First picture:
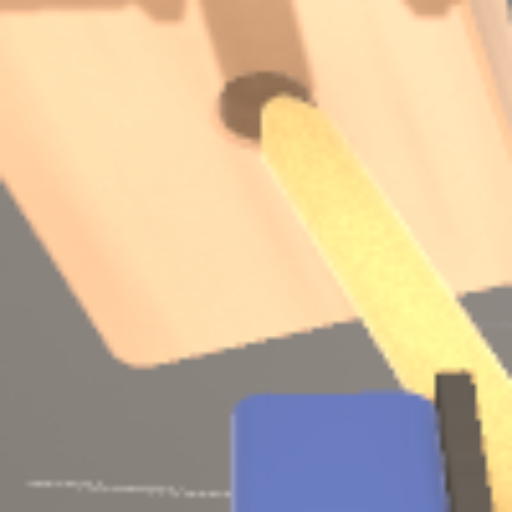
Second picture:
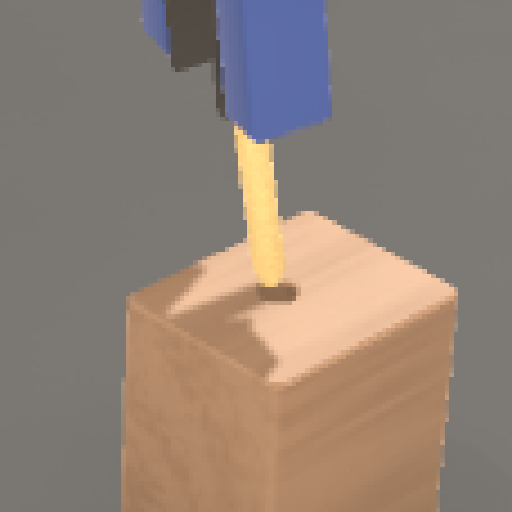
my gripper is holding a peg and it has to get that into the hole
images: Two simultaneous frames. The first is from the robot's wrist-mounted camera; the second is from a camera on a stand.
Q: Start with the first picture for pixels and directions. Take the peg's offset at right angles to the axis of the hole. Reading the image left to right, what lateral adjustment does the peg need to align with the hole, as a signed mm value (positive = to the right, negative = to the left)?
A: -1.0 mm
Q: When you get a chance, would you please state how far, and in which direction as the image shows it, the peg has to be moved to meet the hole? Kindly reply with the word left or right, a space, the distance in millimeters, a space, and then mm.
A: left 1.0 mm
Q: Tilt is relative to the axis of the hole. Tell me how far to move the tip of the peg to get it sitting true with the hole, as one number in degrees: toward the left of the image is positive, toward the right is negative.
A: -23°
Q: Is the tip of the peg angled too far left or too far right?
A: Too far left
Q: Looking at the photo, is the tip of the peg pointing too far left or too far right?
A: It's pointing too far left.
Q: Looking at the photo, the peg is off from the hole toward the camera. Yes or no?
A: Yes
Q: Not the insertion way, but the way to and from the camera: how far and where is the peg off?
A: 0.7 mm too close to the camera
